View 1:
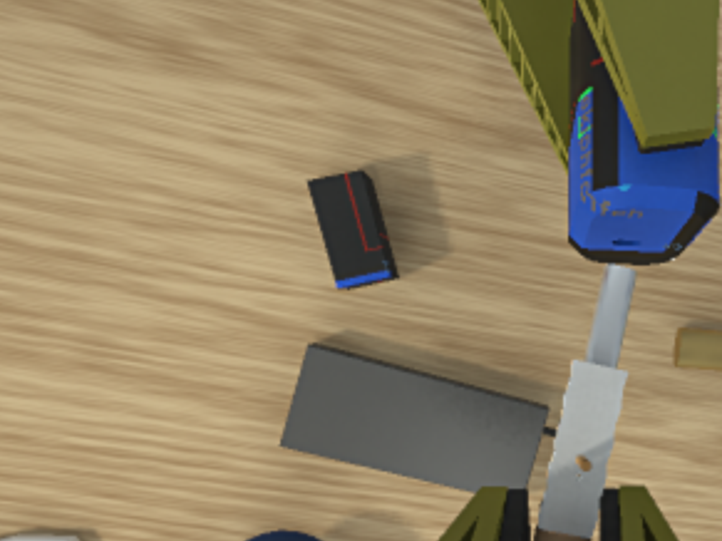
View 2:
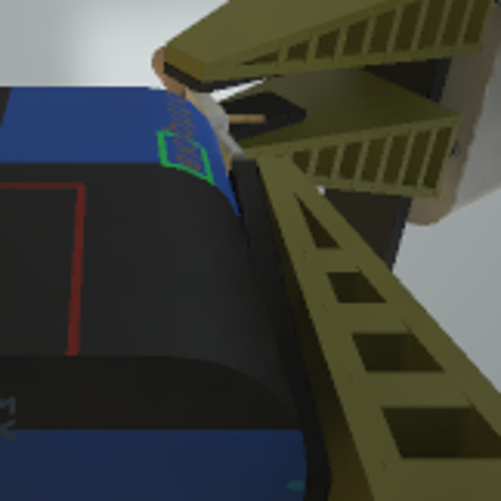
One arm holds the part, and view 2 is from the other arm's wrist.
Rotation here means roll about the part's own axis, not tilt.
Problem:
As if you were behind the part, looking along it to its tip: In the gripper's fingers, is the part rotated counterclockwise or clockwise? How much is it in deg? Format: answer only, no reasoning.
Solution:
Clockwise, 5.8°
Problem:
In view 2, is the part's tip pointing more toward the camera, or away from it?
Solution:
Toward
